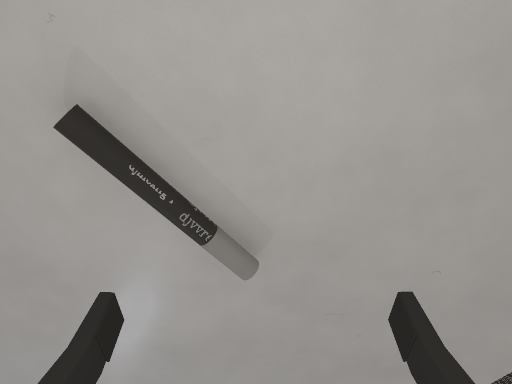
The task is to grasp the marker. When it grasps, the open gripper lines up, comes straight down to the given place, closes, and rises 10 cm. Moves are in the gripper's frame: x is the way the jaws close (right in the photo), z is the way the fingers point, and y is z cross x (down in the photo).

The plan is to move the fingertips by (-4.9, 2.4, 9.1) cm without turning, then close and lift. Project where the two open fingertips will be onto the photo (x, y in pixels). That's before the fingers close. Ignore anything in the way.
(96, 201) and (250, 201)

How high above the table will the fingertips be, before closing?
0.3 cm

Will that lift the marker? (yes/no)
yes
